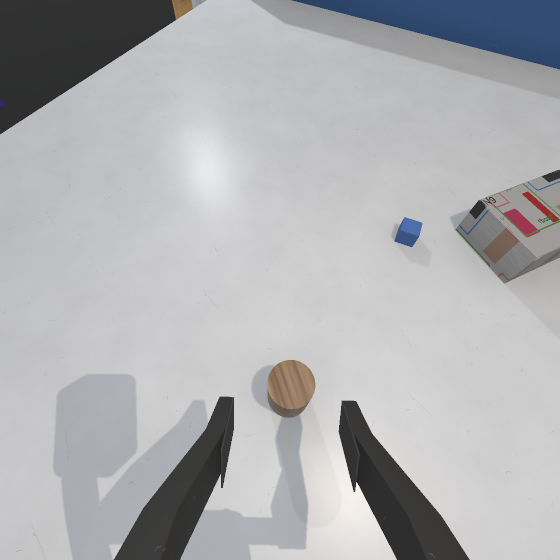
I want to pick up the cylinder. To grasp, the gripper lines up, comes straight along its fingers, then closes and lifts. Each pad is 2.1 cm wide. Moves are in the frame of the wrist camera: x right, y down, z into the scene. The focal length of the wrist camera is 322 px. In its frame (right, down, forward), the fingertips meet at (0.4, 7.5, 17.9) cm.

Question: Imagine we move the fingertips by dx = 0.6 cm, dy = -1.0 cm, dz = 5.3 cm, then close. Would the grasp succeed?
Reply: Yes

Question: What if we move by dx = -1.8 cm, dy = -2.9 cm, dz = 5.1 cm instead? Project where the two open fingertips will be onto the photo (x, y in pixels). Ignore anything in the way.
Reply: (219, 343) and (301, 345)

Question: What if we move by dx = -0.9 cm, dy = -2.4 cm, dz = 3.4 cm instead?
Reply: (228, 355) and (317, 358)

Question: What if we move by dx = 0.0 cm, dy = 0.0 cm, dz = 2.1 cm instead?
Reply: (239, 398) and (333, 401)

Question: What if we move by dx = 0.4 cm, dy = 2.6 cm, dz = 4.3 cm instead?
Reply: (248, 424) and (334, 427)

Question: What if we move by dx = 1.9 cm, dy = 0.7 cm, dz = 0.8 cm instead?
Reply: (268, 419) and (370, 422)

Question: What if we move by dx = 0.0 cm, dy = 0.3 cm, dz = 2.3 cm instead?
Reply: (239, 403) and (333, 406)

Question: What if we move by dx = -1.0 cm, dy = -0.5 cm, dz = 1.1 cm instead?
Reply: (219, 396) and (319, 399)

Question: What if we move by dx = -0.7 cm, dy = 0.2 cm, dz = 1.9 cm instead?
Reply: (227, 403) and (323, 406)
